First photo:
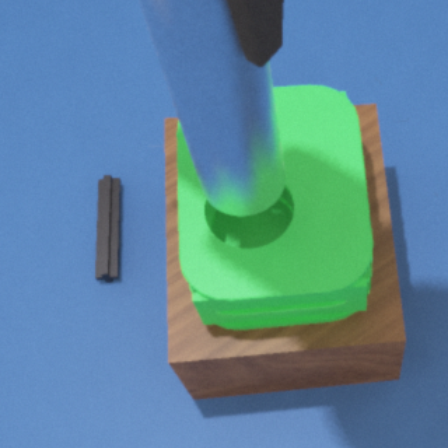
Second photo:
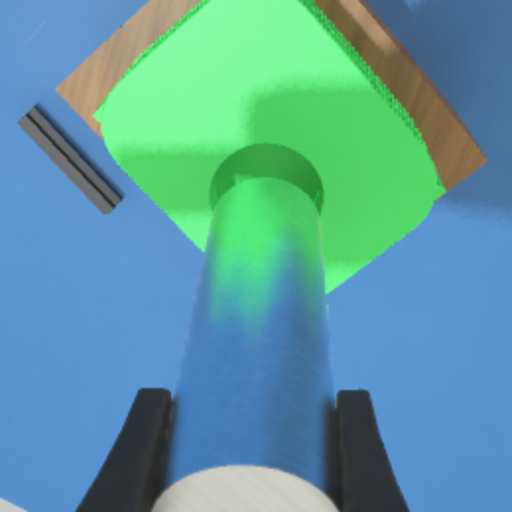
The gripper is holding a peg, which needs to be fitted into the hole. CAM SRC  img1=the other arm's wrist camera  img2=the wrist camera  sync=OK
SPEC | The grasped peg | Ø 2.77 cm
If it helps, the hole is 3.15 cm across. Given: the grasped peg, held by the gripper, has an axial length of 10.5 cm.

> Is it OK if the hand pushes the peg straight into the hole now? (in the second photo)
Yes. It's lined up and straight, so push it straight in.
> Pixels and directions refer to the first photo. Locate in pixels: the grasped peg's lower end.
(243, 178)
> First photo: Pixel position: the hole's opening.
(249, 208)
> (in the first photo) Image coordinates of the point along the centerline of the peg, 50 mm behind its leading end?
(221, 86)
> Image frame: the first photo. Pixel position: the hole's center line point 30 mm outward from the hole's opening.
(238, 163)
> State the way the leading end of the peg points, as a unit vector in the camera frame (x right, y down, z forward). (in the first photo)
[-0.05, 0.37, 0.93]
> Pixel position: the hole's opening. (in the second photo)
(266, 197)
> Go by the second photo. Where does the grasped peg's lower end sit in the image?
(265, 229)
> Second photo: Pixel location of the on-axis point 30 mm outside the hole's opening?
(262, 245)
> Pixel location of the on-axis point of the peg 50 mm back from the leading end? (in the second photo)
(258, 335)
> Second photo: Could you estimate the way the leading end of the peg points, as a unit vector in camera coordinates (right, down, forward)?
[0.00, -0.38, 0.93]
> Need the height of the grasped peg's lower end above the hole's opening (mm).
21 mm
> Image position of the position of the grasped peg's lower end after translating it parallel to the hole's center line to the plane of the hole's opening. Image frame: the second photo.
(268, 197)
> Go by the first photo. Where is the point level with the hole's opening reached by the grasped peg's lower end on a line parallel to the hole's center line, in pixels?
(250, 208)
